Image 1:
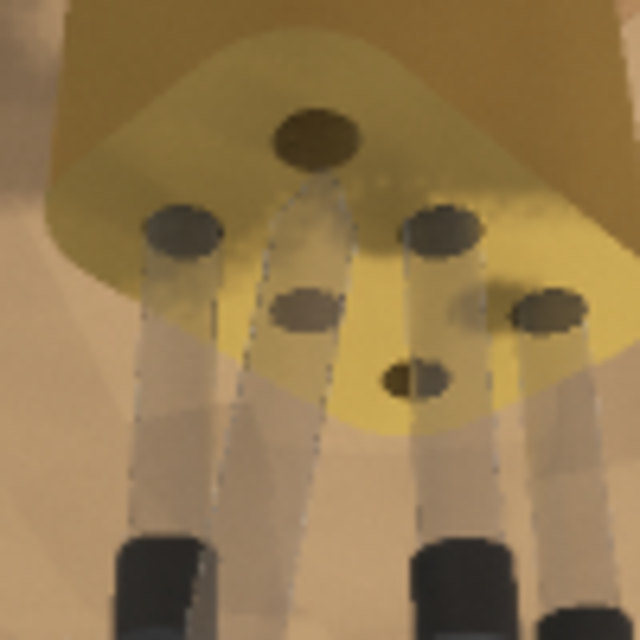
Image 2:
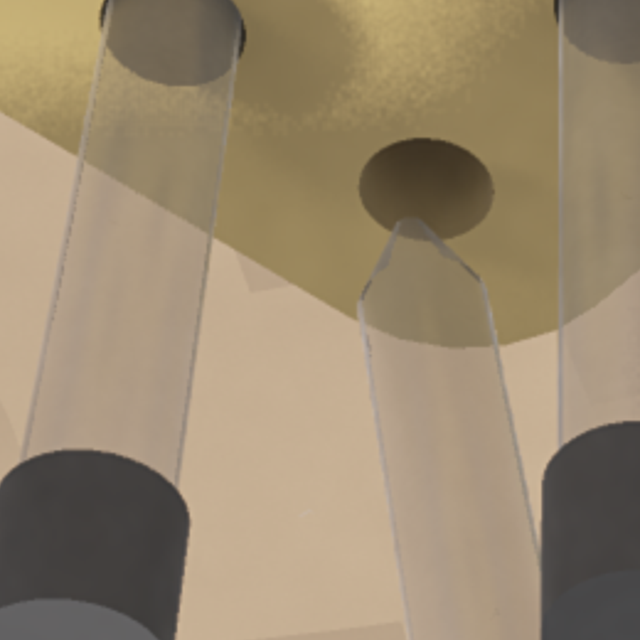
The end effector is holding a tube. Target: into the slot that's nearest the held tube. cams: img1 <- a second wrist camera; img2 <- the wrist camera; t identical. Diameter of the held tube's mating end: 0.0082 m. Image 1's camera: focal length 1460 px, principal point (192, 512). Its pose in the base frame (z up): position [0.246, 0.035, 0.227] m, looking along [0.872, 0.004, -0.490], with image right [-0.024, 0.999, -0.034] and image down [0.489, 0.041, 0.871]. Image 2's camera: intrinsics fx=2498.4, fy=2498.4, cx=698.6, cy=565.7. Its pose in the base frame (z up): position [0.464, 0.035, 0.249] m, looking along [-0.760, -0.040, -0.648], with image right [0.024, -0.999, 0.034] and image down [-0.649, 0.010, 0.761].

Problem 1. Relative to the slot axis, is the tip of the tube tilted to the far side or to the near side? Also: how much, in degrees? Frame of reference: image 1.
0 degrees
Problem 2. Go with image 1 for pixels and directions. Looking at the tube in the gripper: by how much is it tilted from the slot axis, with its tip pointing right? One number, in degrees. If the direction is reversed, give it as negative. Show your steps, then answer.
Tip at (325, 175)
30 mm back along its center line: (275, 428)
If it were straight, that would be at (329, 430)
The difference has a component of 53.4 px left
At about 11.21 px/mm, that's 53.4 / 11.21 = 4.8 mm
Its back end leans asin(4.8 / 30) = 9° that way, so its tip points right
=> 9
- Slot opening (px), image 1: (316, 141)
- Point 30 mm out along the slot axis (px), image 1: (318, 389)
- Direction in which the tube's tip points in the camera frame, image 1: [0.19, -0.86, 0.46]
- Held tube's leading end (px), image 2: (409, 229)
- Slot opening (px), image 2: (426, 190)
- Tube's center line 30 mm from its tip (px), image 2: (471, 571)
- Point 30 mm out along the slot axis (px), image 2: (407, 533)
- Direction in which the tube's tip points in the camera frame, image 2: [-0.19, -0.73, 0.65]
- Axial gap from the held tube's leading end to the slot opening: 4.2 mm
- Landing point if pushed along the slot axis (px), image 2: (412, 187)
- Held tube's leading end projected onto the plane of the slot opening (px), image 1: (325, 143)
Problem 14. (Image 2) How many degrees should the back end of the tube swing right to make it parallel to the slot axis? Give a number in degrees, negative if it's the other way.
-9
